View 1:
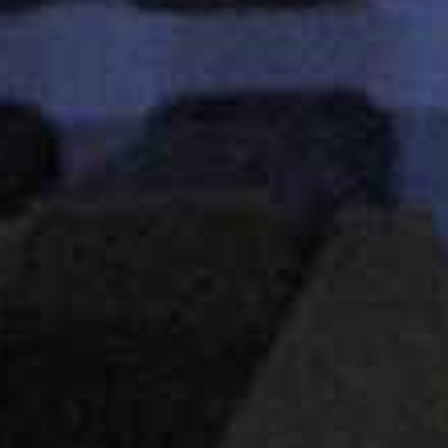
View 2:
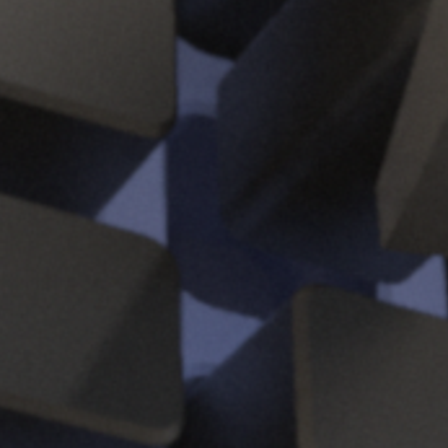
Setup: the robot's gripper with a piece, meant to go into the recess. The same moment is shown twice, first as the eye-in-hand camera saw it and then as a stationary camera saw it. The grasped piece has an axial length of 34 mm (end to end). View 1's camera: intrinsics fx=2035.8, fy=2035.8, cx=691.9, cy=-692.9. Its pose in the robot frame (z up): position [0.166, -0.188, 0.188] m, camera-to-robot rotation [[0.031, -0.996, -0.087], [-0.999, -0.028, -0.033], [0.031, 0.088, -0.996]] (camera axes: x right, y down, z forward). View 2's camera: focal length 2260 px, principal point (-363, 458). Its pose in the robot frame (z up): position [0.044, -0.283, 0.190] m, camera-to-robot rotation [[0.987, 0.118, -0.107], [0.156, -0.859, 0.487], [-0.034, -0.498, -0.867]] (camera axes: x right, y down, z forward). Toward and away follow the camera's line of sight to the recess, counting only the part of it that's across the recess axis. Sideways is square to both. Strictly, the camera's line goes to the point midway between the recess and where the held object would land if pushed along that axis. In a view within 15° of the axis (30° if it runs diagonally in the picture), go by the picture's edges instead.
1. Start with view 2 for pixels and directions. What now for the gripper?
It's lined up and straight, so slide it straight in.
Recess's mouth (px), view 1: (267, 227)
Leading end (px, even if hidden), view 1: (247, 241)
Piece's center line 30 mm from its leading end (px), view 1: (160, 334)
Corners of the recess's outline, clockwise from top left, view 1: (144, 98), (393, 89), (392, 360), (135, 370)
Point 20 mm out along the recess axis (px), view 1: (217, 282)
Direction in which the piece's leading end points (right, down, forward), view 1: [-0.02, 0.24, 0.97]
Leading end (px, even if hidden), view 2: (308, 182)
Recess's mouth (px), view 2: (276, 221)
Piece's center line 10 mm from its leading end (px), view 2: (375, 115)
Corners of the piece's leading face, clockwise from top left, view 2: (218, 80), (389, 130), (401, 288), (223, 238)
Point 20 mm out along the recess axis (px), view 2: (409, 87)
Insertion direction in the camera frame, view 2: [-0.29, 0.45, 0.85]
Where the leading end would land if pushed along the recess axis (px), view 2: (275, 215)
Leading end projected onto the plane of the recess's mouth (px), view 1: (259, 228)

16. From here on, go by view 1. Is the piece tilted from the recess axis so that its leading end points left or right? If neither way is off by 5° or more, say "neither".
neither
